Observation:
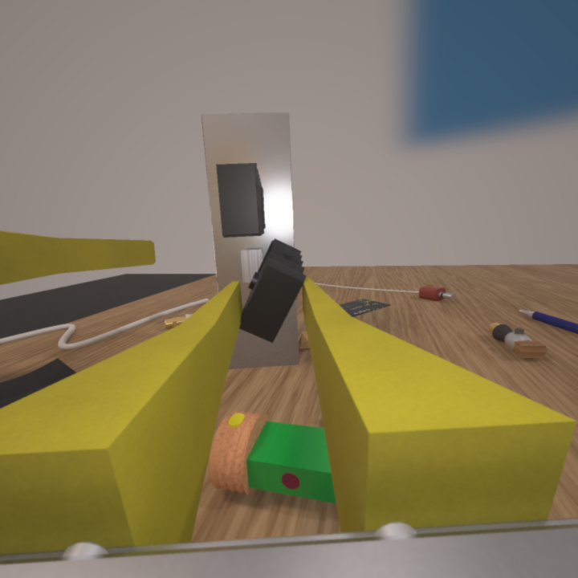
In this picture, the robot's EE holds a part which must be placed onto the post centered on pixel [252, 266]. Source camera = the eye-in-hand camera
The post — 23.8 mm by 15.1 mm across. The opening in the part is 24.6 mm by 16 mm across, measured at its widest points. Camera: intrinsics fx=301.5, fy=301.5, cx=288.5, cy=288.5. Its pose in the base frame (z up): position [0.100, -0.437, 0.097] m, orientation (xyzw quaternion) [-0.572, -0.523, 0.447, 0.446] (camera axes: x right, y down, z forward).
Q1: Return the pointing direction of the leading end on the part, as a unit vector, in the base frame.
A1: [-0.99, 0.06, 0.10]
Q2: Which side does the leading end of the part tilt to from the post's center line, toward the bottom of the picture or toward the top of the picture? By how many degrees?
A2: 6° up
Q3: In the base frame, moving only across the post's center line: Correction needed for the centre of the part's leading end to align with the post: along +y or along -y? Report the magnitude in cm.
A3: 1.82 cm -y
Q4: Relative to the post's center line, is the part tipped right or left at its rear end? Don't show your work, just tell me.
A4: Left
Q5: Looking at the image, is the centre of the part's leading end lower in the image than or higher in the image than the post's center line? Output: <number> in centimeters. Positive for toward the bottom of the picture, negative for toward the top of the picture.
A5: -0.10
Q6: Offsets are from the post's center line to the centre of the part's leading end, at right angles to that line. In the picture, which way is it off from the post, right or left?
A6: right
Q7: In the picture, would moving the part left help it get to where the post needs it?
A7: Yes
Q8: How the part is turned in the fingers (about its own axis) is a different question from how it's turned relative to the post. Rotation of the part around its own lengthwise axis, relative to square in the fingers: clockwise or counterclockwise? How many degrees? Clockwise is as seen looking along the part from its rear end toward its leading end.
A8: 28° clockwise
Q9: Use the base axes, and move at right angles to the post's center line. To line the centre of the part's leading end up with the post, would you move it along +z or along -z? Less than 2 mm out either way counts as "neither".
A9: neither
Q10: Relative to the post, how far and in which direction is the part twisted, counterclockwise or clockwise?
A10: It's twisted 28° clockwise.
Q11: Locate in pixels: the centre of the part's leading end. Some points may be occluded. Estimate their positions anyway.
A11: (277, 265)
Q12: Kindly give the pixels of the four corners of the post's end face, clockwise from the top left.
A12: (240, 250), (261, 249), (263, 281), (243, 282)
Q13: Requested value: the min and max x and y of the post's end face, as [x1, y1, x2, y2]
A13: [240, 249, 263, 282]
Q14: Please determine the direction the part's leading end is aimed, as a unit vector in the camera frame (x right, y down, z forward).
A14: [0.00, -0.30, 0.95]
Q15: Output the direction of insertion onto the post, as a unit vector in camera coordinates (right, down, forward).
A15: [-0.05, -0.20, 0.98]
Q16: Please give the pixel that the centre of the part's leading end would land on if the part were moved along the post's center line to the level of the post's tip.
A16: (277, 264)
